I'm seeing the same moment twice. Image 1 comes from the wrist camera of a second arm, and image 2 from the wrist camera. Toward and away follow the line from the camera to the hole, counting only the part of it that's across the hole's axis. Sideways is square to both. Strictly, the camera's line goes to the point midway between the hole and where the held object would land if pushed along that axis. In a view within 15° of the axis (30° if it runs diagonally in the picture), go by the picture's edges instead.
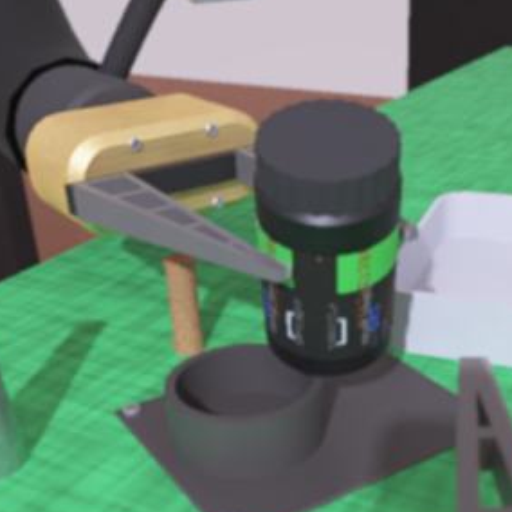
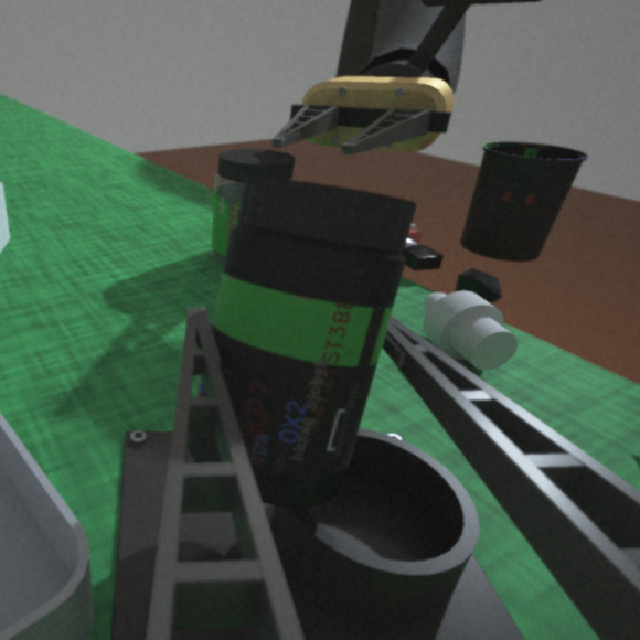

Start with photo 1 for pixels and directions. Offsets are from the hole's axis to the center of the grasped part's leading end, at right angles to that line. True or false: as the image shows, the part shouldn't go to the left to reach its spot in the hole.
False
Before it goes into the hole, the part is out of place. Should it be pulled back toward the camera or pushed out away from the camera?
Pulled back
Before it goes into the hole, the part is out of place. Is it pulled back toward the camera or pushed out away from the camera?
Pushed out
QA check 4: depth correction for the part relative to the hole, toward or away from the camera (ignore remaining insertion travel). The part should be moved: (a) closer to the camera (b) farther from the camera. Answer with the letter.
a
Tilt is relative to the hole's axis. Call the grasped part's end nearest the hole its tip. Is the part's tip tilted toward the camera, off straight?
No.
